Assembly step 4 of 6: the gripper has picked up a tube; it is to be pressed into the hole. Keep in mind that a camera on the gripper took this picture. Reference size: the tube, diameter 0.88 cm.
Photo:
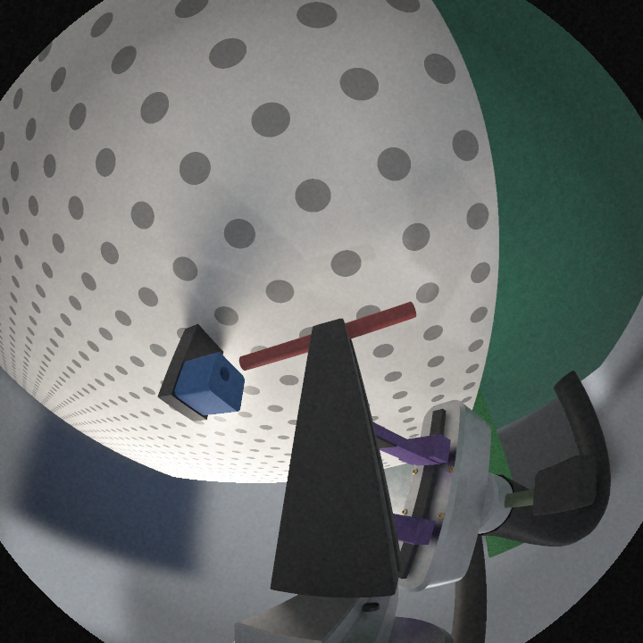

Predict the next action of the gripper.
Tilt the tube's back end 2° down in the image and 3° toward the camera, pivoting on its tip. Shift the tube 3.4 mm down in the image and 3.3 mm toward the camera. Then guide it straight in.
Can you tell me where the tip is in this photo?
(243, 363)
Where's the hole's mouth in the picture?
(225, 373)
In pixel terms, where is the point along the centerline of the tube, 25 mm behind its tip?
(281, 352)
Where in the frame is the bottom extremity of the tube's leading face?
(245, 370)
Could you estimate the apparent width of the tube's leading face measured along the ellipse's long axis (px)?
15
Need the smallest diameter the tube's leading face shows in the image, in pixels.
7
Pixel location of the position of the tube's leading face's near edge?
(239, 364)
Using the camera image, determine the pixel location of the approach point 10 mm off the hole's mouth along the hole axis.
(238, 370)
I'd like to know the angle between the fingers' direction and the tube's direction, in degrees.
95
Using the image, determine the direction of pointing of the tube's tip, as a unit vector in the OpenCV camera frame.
[-0.94, 0.31, 0.16]
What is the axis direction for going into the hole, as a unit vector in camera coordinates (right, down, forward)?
[-0.94, 0.28, 0.21]
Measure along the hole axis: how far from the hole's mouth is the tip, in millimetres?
12.4 mm
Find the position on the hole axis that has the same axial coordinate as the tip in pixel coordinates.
(241, 369)
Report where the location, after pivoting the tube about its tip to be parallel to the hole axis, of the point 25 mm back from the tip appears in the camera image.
(280, 353)
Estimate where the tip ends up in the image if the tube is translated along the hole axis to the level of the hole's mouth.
(226, 367)
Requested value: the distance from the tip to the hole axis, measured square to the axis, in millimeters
4.8
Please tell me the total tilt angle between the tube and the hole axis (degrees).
4
